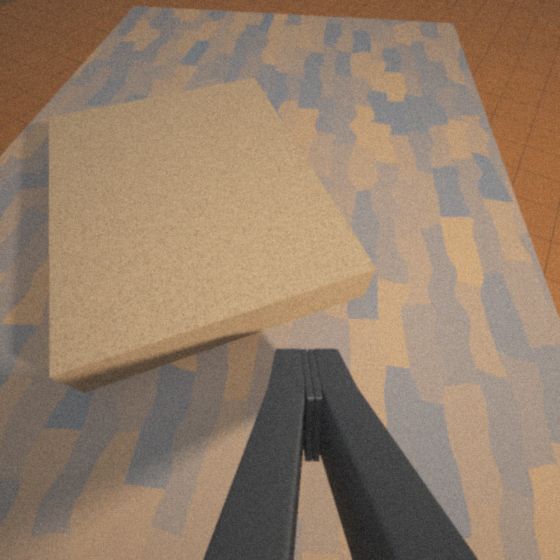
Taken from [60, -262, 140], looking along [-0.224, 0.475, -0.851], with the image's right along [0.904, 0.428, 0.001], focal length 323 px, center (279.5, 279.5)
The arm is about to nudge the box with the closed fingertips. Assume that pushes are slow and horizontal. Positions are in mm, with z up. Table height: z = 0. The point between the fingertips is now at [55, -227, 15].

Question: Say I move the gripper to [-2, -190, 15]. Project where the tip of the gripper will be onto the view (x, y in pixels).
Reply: [226, 253]

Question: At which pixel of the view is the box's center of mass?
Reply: [190, 197]

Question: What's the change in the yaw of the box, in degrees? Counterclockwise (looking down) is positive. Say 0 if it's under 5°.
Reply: 0
